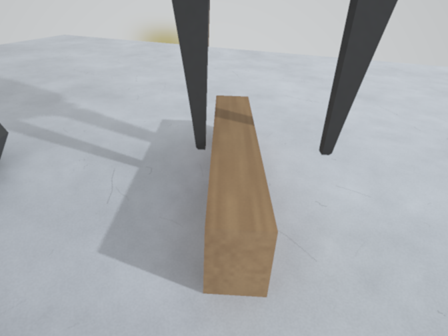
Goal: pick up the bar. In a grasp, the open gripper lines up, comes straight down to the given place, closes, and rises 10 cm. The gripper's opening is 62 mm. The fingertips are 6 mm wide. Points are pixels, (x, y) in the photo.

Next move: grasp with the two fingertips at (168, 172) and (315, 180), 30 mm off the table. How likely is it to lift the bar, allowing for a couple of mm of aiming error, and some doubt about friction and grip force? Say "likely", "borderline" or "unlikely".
borderline
